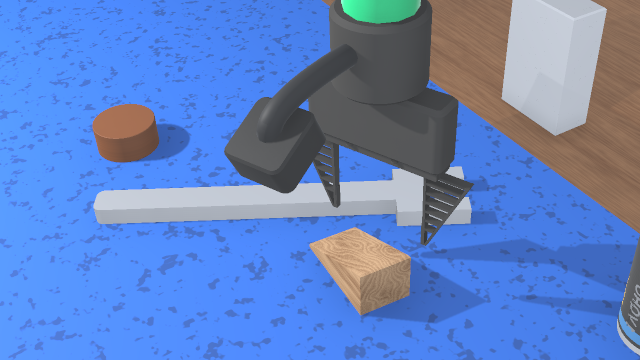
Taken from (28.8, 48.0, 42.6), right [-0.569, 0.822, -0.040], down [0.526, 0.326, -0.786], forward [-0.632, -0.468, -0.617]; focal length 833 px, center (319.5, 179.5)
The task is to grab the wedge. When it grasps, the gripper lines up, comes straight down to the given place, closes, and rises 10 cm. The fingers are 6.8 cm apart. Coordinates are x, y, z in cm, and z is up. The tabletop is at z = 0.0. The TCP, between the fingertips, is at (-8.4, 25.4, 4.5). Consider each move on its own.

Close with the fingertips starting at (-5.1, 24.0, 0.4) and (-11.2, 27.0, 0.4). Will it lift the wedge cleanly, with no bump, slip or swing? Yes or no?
Yes

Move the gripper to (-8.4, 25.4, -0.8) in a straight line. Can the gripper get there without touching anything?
No.

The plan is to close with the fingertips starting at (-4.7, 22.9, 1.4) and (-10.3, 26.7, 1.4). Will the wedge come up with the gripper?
Yes.
